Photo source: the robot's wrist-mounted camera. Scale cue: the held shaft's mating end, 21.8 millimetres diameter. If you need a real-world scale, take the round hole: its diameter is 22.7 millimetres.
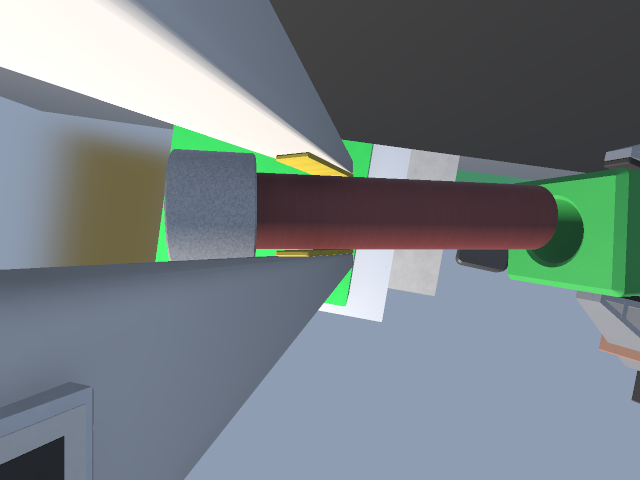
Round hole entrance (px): (550, 231)
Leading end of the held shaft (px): (531, 217)
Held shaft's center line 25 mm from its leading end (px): (466, 215)
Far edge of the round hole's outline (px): (524, 230)
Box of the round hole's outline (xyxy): [524, 198, 580, 263]
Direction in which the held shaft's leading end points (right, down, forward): [0.98, 0.01, 0.22]
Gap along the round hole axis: 0.97 cm
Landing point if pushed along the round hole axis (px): (554, 218)
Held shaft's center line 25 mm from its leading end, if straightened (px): (469, 215)

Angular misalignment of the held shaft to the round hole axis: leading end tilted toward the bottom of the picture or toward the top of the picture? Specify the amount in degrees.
0°

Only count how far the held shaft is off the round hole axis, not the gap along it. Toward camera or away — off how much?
1.2 mm toward the camera.

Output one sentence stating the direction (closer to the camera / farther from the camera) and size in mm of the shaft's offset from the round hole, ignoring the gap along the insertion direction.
The shaft is 1.2 mm closer to the camera.

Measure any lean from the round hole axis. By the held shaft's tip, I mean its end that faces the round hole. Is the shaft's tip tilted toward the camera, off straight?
Yes.

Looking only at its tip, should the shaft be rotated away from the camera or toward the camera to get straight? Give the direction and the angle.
Away from the camera, 4°
